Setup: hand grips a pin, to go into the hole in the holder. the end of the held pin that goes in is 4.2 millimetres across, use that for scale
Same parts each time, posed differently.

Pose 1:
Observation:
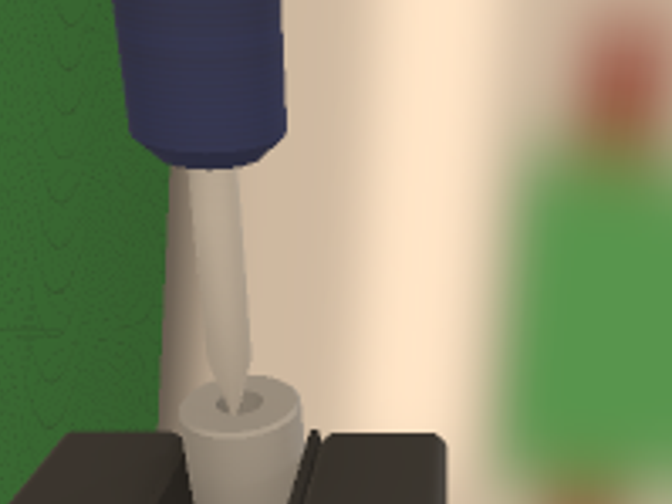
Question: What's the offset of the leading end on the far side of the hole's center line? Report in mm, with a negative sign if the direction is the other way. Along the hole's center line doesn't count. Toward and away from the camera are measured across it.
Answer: -2
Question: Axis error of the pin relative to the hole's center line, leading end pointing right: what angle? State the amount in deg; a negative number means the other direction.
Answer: -2
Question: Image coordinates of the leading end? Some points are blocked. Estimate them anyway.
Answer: [234, 414]
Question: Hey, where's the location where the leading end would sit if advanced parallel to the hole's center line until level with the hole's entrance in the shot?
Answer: [234, 415]

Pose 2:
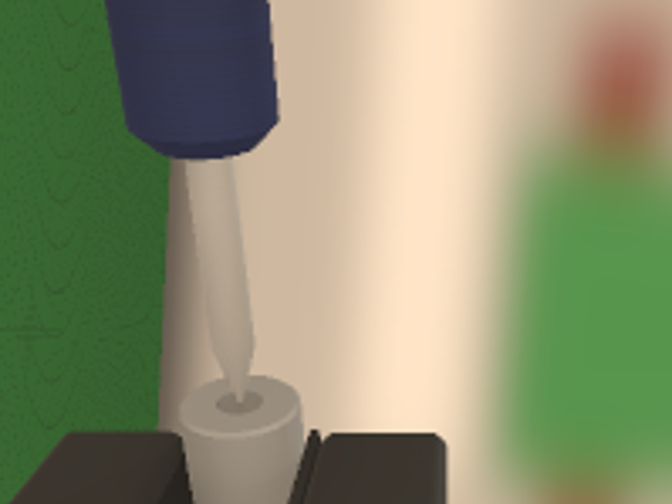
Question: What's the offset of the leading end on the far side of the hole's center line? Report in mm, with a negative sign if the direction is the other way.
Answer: 0
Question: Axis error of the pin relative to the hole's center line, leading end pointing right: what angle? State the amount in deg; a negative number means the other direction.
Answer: 0
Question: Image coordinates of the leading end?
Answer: [240, 400]
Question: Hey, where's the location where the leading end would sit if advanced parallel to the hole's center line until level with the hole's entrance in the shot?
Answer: [240, 402]
